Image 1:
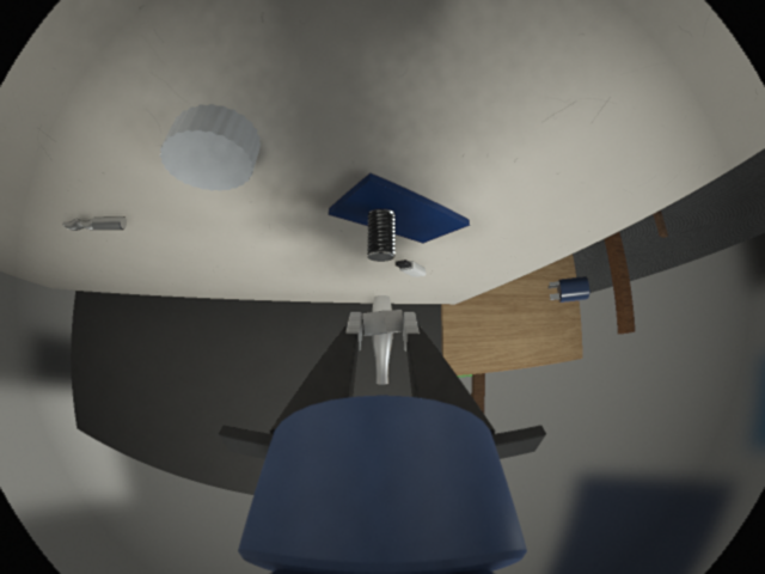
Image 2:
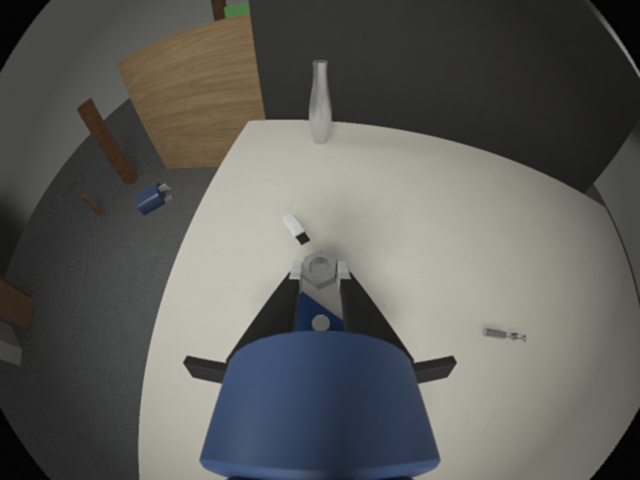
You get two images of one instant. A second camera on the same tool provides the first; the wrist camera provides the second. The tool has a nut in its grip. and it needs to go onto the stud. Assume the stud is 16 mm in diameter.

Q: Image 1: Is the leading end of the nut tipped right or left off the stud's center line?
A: Left
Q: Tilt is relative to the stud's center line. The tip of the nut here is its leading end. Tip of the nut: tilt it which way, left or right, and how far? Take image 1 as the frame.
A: 7° to the right
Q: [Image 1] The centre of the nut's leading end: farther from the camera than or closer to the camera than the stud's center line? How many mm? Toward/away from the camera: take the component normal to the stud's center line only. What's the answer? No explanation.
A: 37.2 mm farther
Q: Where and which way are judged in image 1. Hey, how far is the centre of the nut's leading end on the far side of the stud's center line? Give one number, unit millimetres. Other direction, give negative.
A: 37.2
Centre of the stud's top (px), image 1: [381, 257]
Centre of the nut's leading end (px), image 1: [380, 313]
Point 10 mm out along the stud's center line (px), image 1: [381, 275]
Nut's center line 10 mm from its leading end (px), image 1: [382, 328]
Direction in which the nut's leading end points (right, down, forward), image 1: [-0.11, -0.97, 0.21]
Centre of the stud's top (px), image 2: [320, 323]
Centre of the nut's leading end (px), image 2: [321, 273]
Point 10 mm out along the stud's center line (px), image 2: [320, 321]
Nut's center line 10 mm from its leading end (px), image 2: [319, 268]
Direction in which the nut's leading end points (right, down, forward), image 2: [0.11, 0.51, 0.85]
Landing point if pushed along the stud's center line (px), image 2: [321, 283]
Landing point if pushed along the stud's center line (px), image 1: [381, 274]
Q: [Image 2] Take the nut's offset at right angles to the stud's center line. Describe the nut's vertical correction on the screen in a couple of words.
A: Move it down
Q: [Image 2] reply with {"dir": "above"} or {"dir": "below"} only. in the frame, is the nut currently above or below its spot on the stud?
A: {"dir": "above"}
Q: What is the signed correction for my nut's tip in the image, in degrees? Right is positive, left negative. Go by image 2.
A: -7°
